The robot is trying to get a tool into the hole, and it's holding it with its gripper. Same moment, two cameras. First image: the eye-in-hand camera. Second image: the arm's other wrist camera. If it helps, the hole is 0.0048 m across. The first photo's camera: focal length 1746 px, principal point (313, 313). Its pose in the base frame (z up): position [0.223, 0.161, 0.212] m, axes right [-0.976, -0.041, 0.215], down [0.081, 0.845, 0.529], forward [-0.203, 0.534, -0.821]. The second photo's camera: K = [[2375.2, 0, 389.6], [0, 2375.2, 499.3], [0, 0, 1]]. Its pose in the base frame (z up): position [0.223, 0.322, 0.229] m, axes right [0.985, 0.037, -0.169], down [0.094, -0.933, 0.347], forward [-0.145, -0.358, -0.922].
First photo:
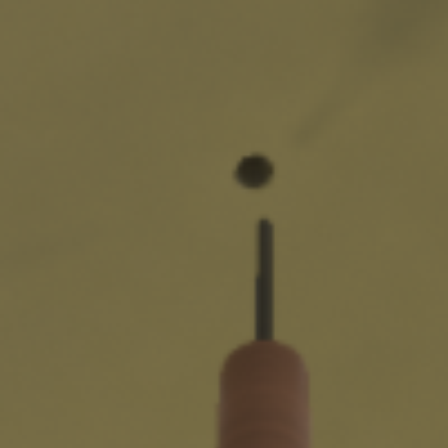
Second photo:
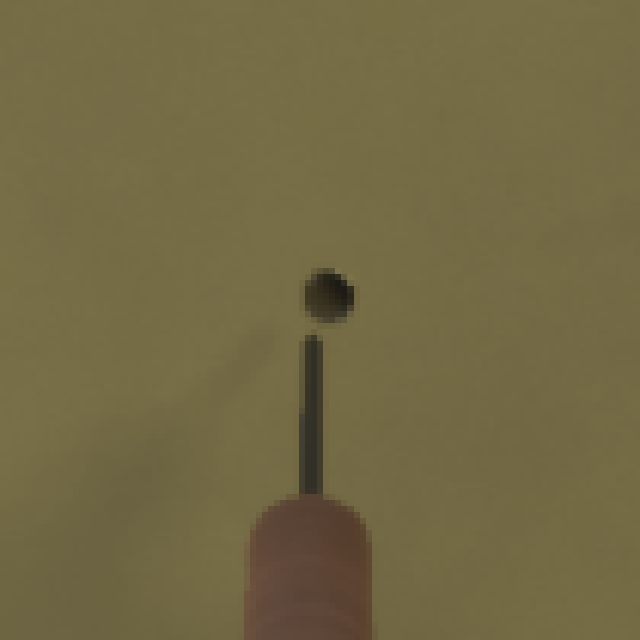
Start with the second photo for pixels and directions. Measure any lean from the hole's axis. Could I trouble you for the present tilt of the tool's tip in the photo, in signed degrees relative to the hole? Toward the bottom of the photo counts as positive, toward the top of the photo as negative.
-6°
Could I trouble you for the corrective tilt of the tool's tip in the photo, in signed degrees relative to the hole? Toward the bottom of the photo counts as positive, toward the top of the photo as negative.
+6°
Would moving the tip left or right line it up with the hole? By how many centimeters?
Left, 0.1 cm
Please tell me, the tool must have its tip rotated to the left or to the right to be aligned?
To the right.
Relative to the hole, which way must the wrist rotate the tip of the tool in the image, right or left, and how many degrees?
Right, 11 degrees
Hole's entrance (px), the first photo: (254, 173)
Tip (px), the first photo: (264, 217)
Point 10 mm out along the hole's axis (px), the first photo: (270, 212)
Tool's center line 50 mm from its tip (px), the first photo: (264, 431)
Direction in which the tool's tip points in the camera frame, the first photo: [-0.02, -0.45, 0.89]
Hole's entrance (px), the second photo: (328, 298)
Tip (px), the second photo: (312, 333)
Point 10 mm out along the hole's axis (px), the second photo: (305, 329)
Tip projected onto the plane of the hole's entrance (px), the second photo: (337, 299)
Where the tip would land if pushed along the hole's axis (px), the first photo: (247, 173)
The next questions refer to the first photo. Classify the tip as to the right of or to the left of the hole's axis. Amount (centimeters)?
Left, 0.1 cm
